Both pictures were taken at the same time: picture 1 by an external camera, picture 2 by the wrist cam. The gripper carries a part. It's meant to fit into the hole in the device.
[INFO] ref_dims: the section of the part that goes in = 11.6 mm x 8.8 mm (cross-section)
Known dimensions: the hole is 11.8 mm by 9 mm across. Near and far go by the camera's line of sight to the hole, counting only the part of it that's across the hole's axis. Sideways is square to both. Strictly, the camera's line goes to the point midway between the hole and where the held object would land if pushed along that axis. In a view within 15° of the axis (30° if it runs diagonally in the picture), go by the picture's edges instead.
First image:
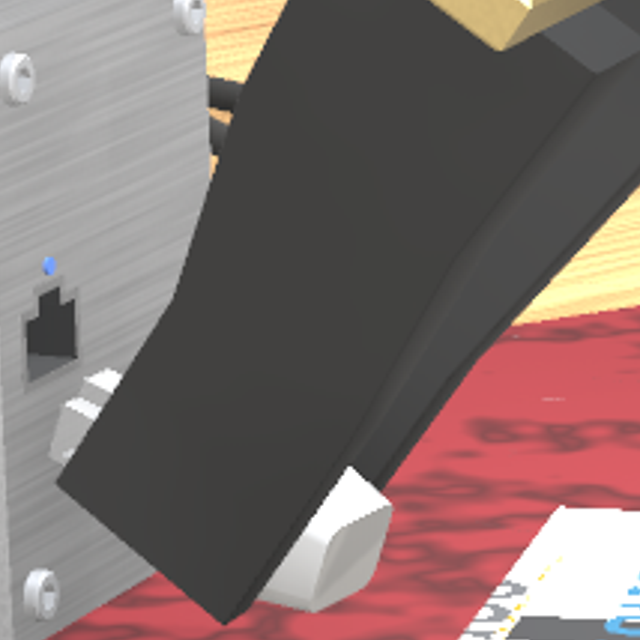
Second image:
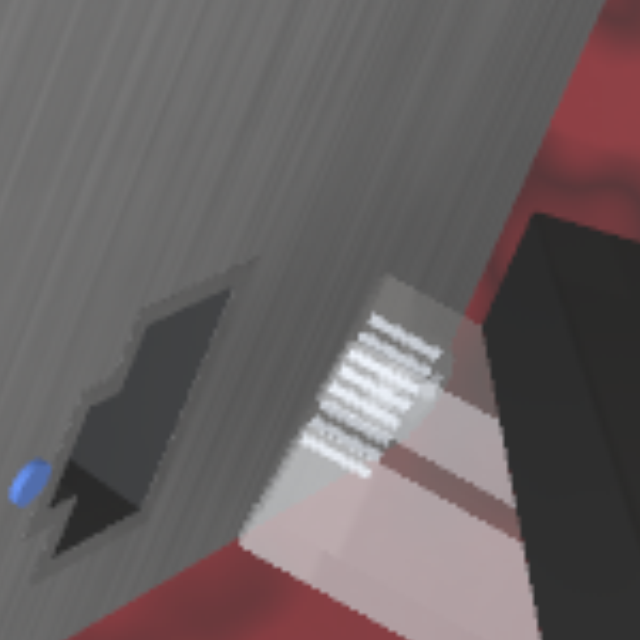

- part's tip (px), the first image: (83,417)
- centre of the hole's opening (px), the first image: (51,340)
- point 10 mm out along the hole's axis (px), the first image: (134,348)
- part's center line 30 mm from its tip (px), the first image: (316,539)
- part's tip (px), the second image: (309,406)
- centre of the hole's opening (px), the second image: (143,420)
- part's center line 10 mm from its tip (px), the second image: (509,518)
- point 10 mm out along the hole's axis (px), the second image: (333,552)
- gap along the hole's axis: 3.4 mm
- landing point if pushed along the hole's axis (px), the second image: (249,365)
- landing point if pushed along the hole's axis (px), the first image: (55,414)

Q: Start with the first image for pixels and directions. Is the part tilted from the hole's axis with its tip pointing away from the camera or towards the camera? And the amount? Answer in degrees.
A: 0°

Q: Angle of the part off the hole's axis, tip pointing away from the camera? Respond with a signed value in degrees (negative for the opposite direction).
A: 0

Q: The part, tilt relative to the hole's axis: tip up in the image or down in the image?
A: up

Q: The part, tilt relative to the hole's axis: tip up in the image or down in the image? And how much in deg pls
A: up, 20°

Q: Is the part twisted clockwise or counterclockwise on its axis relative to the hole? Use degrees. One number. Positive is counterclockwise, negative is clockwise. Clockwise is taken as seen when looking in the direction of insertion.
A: 1

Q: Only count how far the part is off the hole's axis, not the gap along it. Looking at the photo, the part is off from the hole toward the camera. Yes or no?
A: No

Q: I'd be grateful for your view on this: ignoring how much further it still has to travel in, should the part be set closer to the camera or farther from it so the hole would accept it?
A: closer
